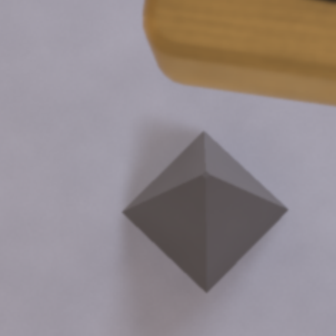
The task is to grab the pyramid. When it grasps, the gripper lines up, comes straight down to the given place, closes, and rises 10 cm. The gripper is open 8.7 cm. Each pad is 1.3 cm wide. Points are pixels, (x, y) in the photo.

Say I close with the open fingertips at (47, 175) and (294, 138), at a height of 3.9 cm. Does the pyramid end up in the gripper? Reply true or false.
false
